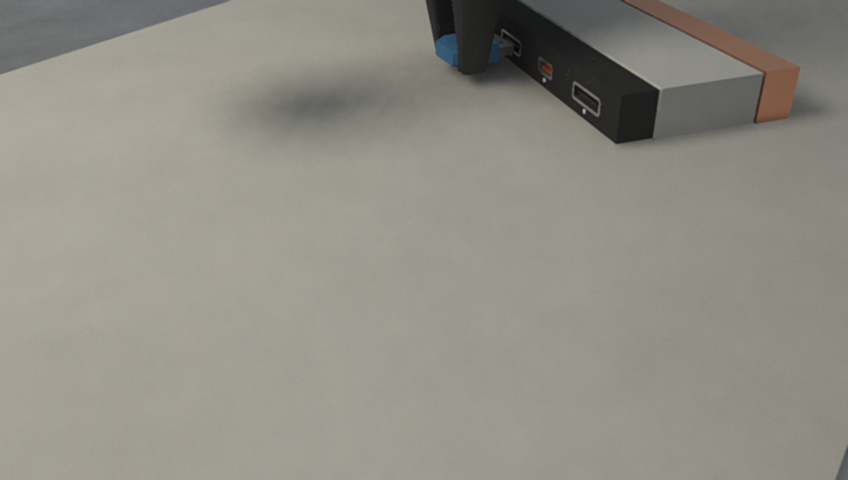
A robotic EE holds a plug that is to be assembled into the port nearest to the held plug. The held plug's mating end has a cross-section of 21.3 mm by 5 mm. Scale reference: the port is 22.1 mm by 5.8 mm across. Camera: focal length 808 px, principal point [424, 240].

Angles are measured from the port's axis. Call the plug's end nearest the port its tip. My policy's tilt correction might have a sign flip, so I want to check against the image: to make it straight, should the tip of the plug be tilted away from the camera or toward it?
The tip should be tilted toward the camera.

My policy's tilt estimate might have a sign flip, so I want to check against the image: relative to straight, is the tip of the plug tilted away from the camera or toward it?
The tip is tilted away from the camera.

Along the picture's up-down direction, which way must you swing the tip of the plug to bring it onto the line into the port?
Downward

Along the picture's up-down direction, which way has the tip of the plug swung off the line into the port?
Upward

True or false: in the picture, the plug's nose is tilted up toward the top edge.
True
